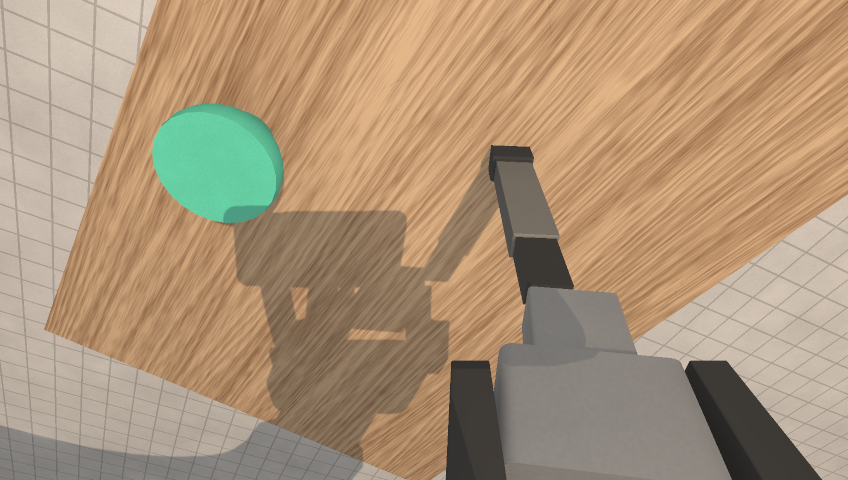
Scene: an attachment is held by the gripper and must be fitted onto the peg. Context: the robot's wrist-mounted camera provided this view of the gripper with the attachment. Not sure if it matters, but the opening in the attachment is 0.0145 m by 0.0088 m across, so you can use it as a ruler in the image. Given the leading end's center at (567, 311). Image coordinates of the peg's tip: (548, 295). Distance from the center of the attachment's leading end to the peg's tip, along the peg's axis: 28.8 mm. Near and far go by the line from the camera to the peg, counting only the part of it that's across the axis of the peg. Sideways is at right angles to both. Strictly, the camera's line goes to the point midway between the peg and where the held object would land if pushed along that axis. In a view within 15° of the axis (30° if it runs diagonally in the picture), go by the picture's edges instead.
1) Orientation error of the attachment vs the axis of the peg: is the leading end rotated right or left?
Right
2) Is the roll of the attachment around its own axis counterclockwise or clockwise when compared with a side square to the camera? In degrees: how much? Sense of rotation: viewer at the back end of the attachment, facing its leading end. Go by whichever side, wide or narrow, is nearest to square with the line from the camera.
Clockwise, 17°
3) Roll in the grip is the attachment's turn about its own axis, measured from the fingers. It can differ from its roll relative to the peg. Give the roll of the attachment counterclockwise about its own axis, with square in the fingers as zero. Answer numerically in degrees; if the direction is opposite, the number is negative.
0
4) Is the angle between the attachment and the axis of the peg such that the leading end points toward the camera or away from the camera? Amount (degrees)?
Away, 2°
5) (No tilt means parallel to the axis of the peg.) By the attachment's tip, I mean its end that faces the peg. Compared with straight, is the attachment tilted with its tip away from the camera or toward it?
It's tilted with its tip away from the camera.
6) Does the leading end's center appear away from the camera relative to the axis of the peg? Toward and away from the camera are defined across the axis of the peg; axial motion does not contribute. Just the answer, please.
No
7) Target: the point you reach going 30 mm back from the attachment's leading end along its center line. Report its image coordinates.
(591, 433)
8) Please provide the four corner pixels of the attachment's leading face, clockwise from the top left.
(528, 285), (618, 292), (604, 336), (521, 328)
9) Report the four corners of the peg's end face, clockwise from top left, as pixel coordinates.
(527, 283), (574, 285), (568, 306), (523, 304)
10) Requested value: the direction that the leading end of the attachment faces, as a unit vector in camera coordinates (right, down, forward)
[0.13, -0.55, 0.82]
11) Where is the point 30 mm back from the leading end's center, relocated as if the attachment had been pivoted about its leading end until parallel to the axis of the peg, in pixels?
(608, 436)
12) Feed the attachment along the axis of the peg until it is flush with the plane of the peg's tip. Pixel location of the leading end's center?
(543, 238)
